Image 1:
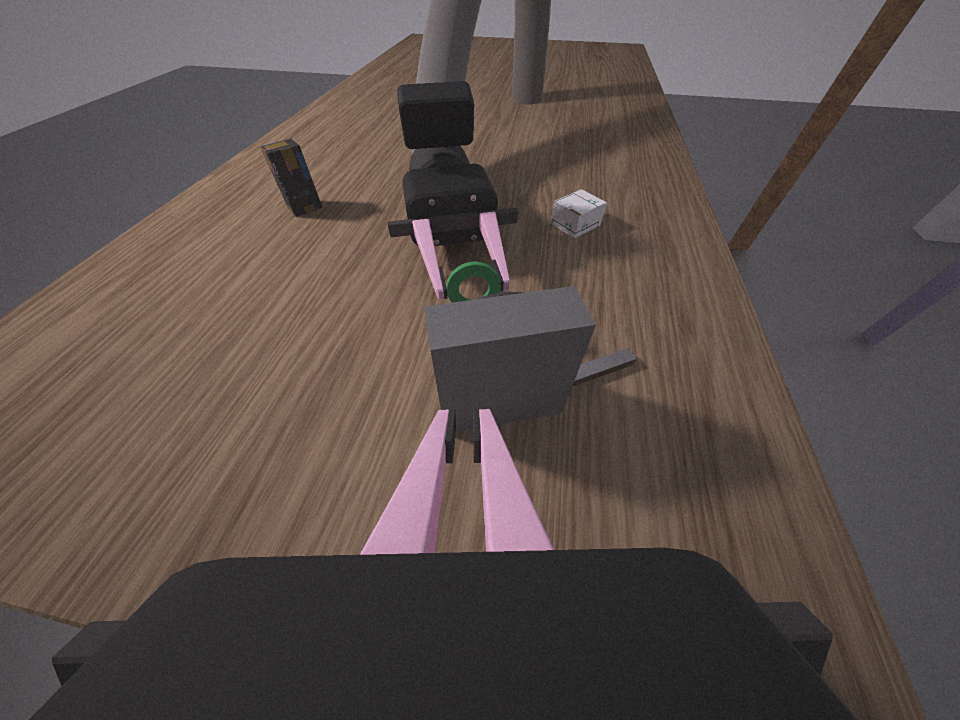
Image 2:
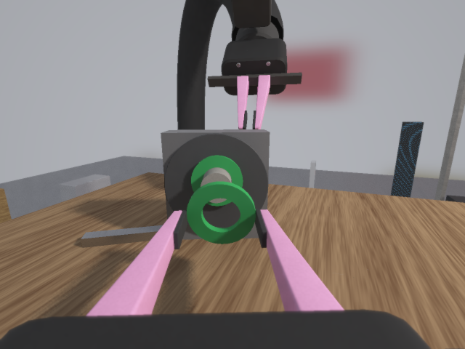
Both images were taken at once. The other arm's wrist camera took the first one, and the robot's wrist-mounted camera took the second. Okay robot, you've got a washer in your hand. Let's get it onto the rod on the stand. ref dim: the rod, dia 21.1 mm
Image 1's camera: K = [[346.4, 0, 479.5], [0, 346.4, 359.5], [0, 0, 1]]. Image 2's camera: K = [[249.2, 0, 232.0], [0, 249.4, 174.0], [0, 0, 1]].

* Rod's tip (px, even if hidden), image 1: [488, 313]
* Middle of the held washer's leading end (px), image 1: [474, 289]
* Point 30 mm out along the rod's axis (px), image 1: [479, 282]
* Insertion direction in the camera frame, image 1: [0.20, 0.78, -0.60]
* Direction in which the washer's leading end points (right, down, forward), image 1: [0.13, 0.69, -0.71]
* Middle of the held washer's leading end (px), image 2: [221, 211]
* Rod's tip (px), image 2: [216, 188]
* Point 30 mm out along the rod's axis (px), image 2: [214, 204]
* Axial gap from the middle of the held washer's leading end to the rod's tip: 29 mm
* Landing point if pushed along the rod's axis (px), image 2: [222, 195]
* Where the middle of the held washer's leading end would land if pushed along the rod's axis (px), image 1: [482, 319]

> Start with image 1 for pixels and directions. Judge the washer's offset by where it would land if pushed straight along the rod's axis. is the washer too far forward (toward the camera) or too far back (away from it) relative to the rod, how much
too far back, 4 mm

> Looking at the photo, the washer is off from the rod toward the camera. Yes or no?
No

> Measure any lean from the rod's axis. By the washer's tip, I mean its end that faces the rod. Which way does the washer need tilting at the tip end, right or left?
Right

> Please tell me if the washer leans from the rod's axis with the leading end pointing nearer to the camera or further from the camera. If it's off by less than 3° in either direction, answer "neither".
Nearer

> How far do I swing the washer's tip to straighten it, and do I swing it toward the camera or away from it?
9°, away from the camera

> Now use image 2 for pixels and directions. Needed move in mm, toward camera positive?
4 mm

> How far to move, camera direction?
4 mm toward the camera.
